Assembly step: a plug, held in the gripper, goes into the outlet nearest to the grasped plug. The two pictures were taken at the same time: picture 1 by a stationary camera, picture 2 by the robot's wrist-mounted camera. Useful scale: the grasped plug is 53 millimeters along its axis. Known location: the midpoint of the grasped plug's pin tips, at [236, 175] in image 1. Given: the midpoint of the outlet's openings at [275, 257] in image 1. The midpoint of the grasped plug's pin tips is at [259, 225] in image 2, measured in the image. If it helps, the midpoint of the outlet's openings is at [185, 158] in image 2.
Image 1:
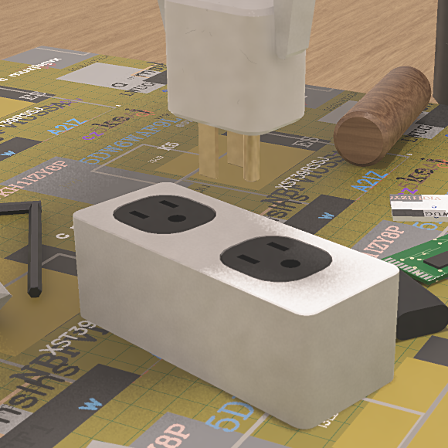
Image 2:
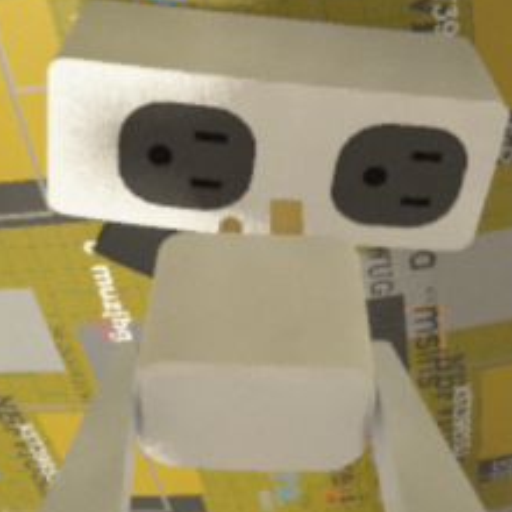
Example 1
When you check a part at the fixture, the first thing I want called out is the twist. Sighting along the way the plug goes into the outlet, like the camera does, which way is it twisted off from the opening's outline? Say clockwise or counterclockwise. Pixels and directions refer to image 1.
counterclockwise

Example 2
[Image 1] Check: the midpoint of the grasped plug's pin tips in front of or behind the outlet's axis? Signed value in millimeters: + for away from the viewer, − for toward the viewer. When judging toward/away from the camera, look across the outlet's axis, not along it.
+12.3

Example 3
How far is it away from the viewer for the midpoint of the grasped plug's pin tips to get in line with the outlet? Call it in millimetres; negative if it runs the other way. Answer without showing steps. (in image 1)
-12.3

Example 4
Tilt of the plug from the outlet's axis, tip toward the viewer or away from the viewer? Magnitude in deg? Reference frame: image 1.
0°

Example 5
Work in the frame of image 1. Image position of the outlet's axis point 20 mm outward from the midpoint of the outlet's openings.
[276, 194]

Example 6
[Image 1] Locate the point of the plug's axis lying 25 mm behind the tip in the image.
[235, 93]

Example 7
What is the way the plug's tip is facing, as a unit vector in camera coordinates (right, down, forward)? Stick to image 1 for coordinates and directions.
[-0.01, 0.90, 0.44]

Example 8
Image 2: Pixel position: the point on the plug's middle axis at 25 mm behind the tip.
[256, 308]

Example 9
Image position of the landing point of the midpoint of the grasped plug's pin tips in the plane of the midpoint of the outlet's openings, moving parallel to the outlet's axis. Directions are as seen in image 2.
[259, 168]

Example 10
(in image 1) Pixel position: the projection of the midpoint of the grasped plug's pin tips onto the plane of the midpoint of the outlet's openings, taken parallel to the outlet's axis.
[237, 241]
